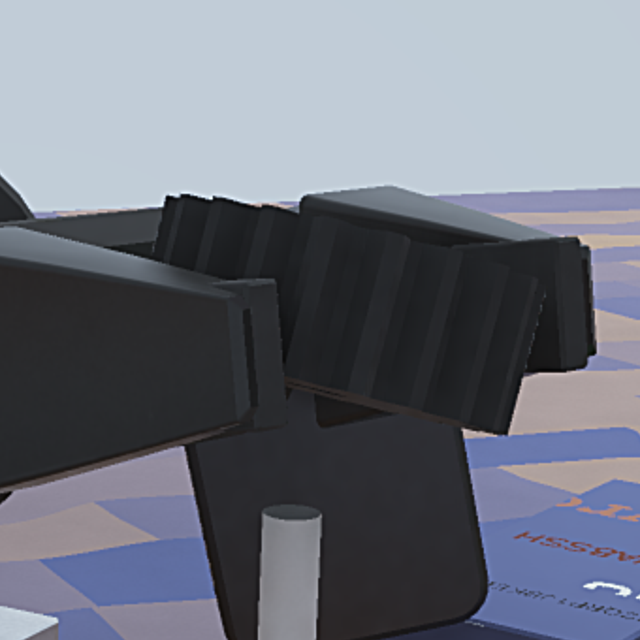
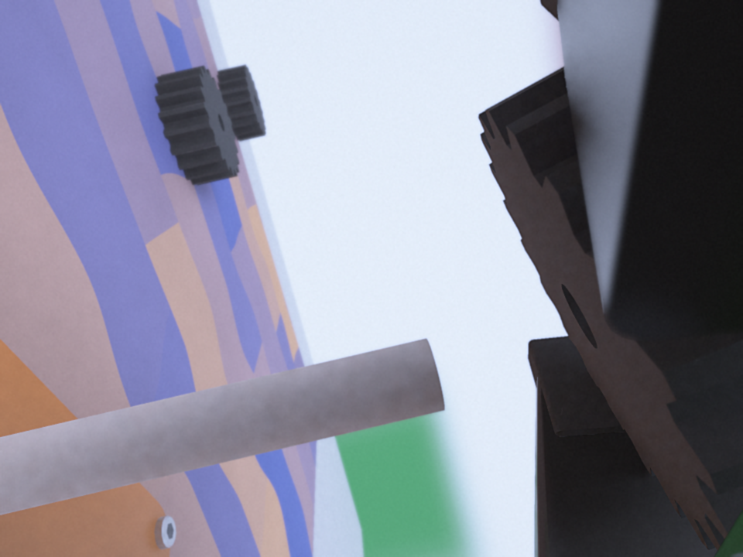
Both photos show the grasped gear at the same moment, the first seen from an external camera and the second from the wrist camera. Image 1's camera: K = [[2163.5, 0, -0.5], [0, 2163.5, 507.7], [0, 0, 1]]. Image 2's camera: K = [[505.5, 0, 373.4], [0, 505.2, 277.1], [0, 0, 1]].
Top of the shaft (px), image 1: x=292, y=512
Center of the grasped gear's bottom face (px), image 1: x=315, y=389
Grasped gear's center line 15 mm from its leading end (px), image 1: x=347, y=265
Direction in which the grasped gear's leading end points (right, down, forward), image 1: [-0.24, 0.97, 0.06]
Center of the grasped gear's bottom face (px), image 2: x=578, y=316
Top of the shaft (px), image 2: x=435, y=373
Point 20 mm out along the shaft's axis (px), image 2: x=635, y=326
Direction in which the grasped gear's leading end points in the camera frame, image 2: [-0.88, 0.44, 0.20]
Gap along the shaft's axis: 15.7 mm
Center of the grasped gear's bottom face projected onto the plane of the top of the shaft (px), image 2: x=427, y=351
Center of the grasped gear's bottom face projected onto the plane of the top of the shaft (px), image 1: x=309, y=518
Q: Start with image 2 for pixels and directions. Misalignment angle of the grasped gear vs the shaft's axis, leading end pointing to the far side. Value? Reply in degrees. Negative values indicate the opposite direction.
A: 15
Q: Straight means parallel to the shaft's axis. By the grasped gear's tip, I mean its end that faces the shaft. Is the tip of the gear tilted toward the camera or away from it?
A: away
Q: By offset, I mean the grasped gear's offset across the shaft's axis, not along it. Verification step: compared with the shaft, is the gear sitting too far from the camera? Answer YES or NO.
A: YES
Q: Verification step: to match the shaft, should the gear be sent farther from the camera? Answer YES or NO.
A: NO
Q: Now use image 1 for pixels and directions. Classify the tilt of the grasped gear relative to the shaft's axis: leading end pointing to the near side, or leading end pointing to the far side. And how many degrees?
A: Near side, 14°
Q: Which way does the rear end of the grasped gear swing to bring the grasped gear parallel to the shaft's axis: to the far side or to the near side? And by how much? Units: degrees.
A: Near side, 14°
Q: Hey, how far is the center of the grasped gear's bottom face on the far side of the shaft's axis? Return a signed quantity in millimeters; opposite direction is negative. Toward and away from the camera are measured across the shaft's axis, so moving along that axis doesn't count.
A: -2.1
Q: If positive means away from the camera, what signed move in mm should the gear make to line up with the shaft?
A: +2.1 mm
